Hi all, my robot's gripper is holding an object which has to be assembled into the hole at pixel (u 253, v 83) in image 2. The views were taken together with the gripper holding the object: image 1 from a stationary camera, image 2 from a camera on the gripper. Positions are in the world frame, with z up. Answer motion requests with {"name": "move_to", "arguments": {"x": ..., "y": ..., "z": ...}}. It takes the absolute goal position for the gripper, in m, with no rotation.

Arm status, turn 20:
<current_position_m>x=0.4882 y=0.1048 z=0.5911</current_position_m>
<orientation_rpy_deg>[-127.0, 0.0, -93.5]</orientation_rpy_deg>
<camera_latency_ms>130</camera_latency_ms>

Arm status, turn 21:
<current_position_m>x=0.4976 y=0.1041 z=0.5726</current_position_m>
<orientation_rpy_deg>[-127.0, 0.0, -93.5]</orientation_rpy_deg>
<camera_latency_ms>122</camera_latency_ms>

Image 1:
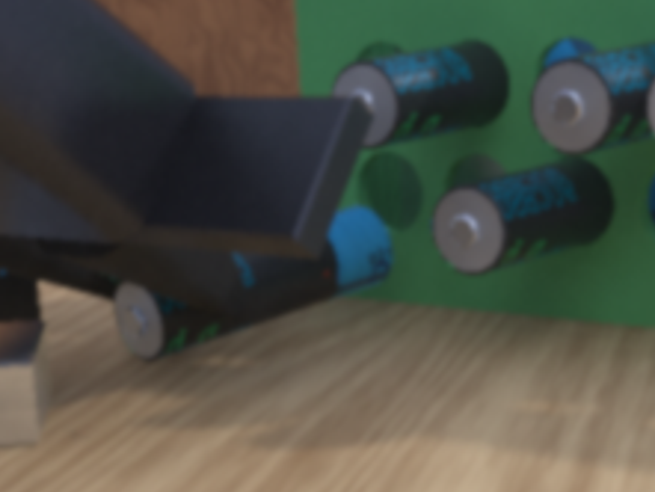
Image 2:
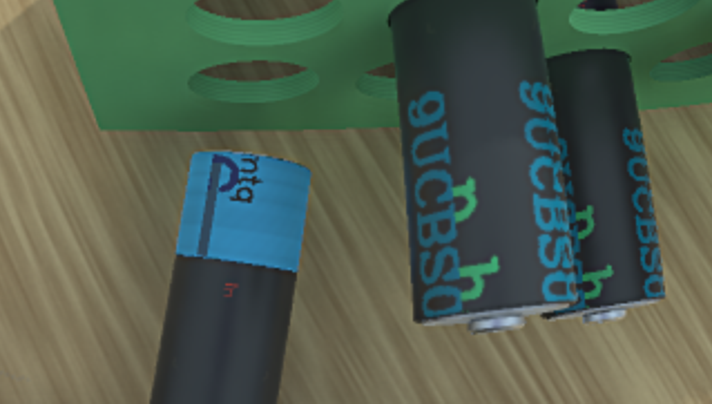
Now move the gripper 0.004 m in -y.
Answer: {"name": "move_to", "arguments": {"x": 0.4976, "y": 0.1001, "z": 0.5726}}

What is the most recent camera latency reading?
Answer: 122 ms

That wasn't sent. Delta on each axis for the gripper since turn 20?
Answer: x=0.0094 y=-0.0007 z=-0.0185
